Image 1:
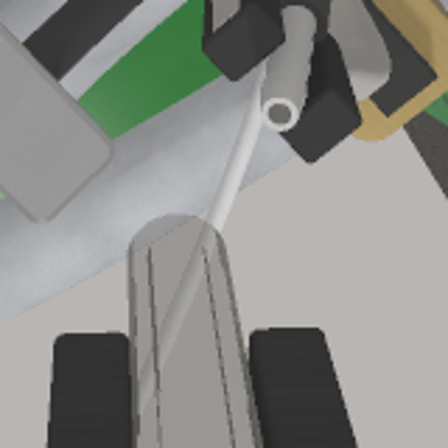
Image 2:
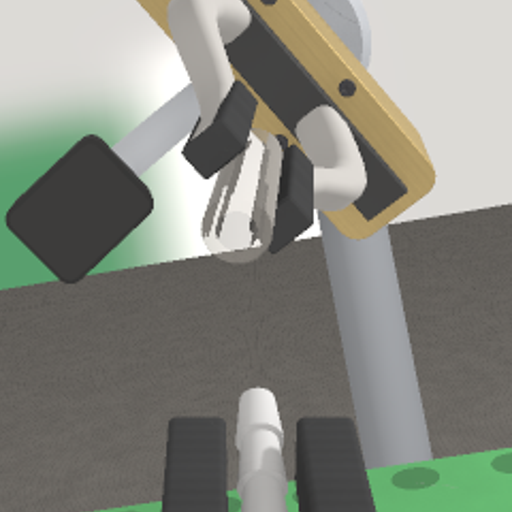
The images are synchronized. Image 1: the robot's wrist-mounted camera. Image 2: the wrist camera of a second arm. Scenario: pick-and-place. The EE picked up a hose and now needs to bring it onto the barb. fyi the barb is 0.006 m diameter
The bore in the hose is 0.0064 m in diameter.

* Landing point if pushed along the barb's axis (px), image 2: (241, 340)
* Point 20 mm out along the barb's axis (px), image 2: (251, 308)
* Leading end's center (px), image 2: (236, 231)
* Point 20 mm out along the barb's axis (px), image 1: (265, 196)
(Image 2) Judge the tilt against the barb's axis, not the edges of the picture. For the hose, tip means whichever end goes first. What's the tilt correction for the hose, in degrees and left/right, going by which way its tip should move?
6° right
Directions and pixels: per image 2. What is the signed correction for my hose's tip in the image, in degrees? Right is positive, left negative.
6°
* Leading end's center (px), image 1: (176, 257)
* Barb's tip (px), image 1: (279, 114)
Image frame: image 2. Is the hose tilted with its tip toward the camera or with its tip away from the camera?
It's tilted 11° with its tip toward the camera.
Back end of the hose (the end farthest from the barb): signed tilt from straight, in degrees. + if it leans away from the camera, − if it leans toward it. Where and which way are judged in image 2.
11°
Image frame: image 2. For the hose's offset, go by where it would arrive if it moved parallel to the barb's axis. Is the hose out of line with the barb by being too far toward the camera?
Yes
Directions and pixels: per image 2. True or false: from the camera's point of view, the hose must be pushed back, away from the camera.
True
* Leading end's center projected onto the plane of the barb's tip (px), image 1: (208, 145)
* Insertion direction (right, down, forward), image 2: [0.00, 0.46, -0.89]
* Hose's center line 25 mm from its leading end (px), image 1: (192, 404)
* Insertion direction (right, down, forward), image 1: [0.21, -0.34, 0.92]
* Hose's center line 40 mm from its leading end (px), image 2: (253, 156)
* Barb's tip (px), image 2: (257, 401)
